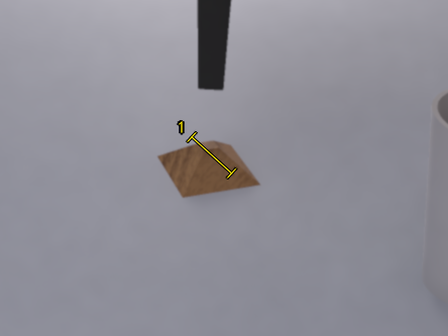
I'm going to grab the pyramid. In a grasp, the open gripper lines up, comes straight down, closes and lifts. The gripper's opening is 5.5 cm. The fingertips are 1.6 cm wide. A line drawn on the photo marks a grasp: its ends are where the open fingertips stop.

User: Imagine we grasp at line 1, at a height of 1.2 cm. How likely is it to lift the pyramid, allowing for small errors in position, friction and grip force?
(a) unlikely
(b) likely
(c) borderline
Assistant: a
